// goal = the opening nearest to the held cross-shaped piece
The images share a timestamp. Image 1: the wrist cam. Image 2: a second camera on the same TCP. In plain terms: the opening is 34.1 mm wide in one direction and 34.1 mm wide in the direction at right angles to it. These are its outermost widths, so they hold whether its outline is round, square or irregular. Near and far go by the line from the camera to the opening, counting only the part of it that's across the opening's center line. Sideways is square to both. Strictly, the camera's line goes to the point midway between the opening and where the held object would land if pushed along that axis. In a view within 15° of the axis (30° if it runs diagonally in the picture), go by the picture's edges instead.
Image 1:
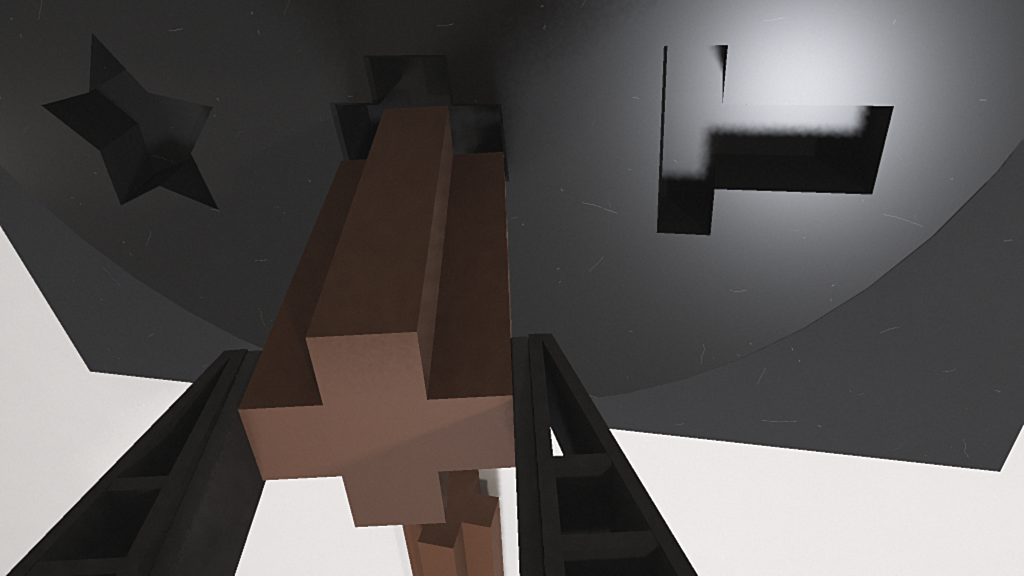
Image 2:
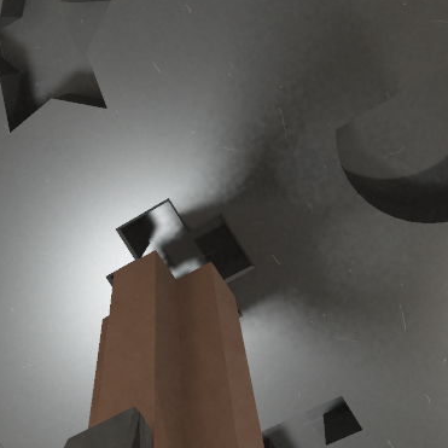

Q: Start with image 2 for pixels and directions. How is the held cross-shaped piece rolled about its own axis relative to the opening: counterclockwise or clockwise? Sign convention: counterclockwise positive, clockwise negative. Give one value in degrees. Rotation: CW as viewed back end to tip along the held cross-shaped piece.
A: -2.1
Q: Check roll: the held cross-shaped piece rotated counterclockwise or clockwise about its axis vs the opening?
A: Clockwise
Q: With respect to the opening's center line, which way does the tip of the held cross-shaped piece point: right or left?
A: Left
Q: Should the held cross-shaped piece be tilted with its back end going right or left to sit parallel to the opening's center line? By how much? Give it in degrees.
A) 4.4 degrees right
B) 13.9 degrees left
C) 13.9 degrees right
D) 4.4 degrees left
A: B
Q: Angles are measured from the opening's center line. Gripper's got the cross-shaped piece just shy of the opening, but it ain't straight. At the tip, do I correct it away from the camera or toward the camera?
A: Away
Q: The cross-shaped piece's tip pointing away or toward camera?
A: toward
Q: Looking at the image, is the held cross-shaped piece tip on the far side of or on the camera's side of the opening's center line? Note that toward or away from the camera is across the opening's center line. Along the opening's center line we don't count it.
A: Far side
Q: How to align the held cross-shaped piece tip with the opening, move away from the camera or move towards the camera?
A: Towards
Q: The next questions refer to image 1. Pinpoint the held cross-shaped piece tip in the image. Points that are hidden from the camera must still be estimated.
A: [425, 184]
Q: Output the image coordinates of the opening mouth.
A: [419, 142]
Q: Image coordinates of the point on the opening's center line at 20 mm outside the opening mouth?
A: [384, 192]
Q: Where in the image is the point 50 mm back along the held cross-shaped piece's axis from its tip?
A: [398, 346]
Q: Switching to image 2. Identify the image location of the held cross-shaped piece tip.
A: [168, 308]
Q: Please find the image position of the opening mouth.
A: [178, 272]
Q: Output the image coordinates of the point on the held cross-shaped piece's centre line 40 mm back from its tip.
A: [171, 431]
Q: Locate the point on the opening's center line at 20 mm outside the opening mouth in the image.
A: [164, 303]
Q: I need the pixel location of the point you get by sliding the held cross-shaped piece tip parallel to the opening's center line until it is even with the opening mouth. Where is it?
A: [175, 291]
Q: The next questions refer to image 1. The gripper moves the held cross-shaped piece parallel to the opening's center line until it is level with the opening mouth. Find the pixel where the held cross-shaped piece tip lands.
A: [441, 158]
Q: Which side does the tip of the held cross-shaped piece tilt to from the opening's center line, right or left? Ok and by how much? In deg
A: Left, 9.2 degrees
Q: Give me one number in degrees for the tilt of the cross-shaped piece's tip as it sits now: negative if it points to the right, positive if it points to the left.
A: +9.2°
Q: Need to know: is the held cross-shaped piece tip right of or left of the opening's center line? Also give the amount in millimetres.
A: Right, 5.4 mm
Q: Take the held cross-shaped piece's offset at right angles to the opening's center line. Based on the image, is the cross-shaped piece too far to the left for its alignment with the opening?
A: No
